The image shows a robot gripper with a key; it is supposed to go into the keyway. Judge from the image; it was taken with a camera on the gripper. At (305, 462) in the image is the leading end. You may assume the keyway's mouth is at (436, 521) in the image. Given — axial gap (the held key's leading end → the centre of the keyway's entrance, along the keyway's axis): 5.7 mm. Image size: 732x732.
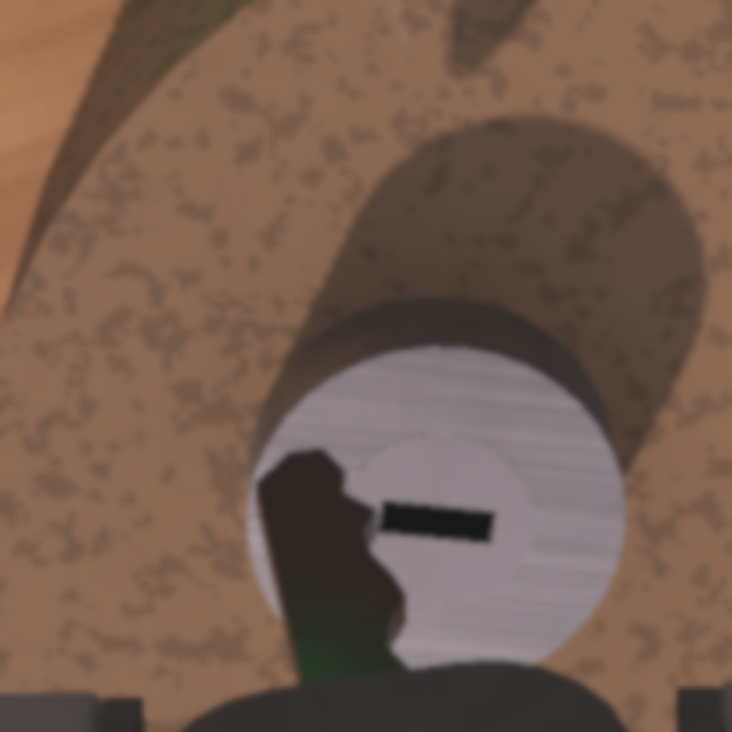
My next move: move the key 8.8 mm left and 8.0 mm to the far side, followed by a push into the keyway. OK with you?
Not yet. That move goes the wrong way. Swing the key's rear end 8.9 degrees left and 5.5 degrees to the near side, pivoting on its leading end. Twist it 9.1 degrees clockwise, as seen from its rear end. Shift the key 8.8 mm right and 8.0 mm to the far side. Then slide it straight in.
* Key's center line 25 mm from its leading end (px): (370, 707)
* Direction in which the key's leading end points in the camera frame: [-0.19, -0.31, 0.93]
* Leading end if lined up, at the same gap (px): (440, 564)
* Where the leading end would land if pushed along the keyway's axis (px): (306, 422)
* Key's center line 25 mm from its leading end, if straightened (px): (301, 677)
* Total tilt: 10.5 degrees
